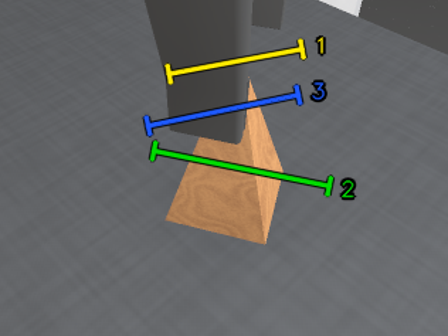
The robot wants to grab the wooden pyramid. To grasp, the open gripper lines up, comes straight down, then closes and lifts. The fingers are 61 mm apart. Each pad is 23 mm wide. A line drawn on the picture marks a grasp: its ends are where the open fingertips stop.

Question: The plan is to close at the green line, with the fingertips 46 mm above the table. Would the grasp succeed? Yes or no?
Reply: No
